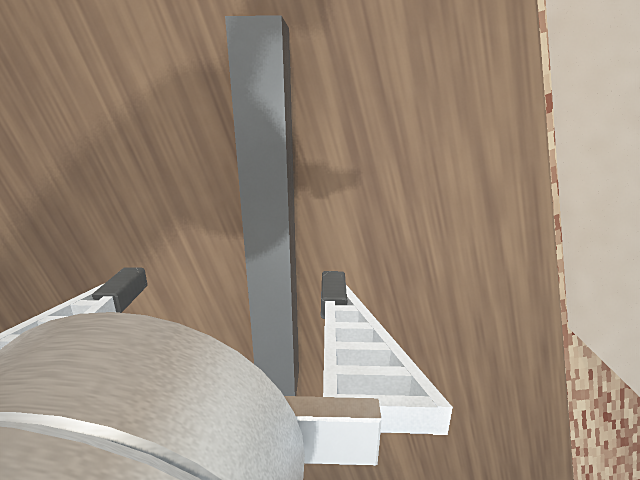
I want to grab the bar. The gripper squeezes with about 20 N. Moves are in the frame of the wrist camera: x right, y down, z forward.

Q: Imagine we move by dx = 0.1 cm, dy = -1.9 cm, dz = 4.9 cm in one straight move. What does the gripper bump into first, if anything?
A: Nothing

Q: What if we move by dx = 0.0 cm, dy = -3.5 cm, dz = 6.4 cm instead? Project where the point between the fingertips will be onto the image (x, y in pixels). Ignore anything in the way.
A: (261, 201)

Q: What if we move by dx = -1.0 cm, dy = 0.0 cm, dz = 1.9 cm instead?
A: (220, 273)

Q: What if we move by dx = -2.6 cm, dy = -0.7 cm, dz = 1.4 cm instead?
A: (177, 258)

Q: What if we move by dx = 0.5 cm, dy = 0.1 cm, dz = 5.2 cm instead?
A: (268, 270)

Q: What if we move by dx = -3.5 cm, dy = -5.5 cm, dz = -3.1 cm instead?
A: (86, 98)

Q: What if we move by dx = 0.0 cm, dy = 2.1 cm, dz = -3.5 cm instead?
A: (204, 367)

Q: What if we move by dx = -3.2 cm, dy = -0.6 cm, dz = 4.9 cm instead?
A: (193, 256)

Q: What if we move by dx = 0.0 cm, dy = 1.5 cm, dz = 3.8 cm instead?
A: (252, 302)
